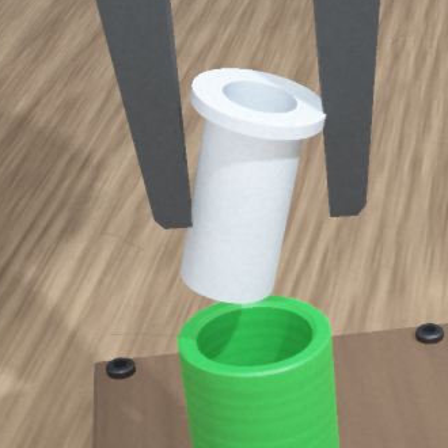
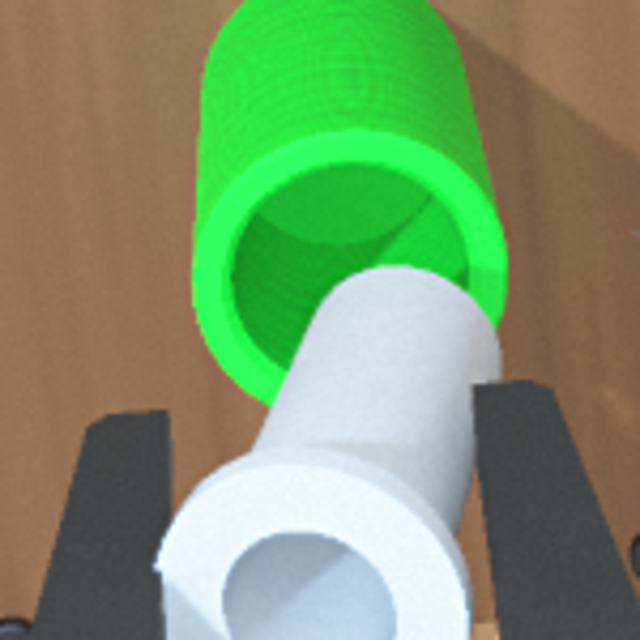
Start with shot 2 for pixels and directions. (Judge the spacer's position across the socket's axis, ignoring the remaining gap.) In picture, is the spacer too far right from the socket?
Yes

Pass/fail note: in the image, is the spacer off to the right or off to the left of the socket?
Off to the right

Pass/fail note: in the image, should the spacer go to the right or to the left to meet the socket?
To the left

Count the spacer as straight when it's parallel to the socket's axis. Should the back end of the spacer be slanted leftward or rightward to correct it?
It should be slanted rightward.

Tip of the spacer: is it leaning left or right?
Right.

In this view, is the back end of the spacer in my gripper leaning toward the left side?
Yes

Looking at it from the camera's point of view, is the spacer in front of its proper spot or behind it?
behind

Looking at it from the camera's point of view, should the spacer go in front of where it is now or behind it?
front

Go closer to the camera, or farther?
Closer.
